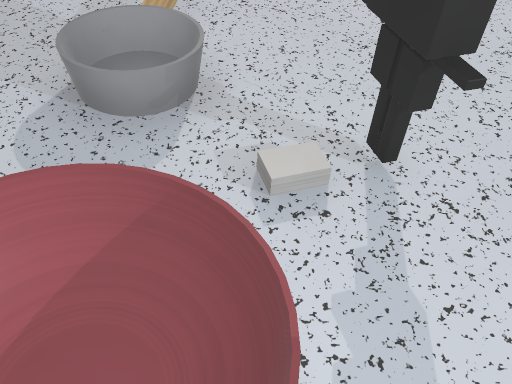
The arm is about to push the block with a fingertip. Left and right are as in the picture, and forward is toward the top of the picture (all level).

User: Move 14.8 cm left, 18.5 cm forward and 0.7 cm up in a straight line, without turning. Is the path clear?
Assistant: Yes
